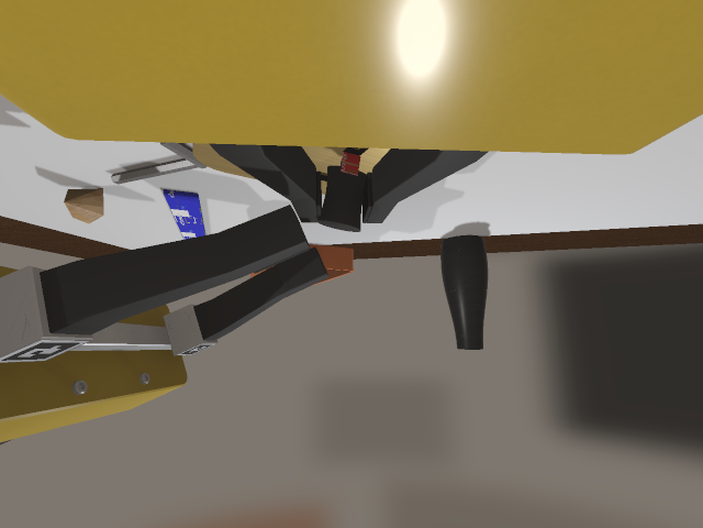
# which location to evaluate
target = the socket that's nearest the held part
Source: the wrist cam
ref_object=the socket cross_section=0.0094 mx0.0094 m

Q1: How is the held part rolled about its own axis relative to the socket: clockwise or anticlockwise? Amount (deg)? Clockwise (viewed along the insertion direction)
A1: Unclear from this view: probably between 7.0° anticlockwise and 35.0° anticlockwise. I'd look again from closer, or from another side.
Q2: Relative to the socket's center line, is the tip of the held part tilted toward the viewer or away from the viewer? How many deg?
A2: away, 5.6°
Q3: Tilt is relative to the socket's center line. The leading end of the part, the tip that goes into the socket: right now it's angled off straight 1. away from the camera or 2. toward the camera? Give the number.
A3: 1
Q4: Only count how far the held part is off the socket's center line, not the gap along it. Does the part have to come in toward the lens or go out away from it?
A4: in
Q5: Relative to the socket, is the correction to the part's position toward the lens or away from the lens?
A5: Toward the lens
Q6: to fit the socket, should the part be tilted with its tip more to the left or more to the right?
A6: left
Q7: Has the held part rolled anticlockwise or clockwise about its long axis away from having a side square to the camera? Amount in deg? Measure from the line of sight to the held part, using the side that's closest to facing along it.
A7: Can't tell exactly from this view: probably between 27.0° clockwise and 1.0° anticlockwise. A closer look or another angle would help.
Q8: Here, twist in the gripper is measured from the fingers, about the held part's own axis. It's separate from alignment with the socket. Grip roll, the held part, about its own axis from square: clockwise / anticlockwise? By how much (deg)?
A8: Hard to tell from this view: probably between 26.0° clockwise and 3.0° anticlockwise. A closer look or another angle would help.
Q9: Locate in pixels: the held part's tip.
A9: (350, 158)
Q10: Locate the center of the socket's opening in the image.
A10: (355, 149)
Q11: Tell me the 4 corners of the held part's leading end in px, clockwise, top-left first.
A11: (344, 151), (360, 156), (356, 164), (341, 160)
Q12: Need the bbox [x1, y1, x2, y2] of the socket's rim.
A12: [342, 142, 369, 156]
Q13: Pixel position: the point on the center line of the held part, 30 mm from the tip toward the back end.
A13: (341, 214)
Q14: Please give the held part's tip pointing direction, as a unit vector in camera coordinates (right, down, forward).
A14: [0.14, -0.95, 0.27]
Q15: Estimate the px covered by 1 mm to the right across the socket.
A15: 2.1
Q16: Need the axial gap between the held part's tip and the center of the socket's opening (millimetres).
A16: 2.2 mm
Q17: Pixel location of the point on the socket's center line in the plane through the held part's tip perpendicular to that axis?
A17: (356, 153)
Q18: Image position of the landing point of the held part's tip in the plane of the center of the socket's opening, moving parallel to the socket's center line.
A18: (350, 154)
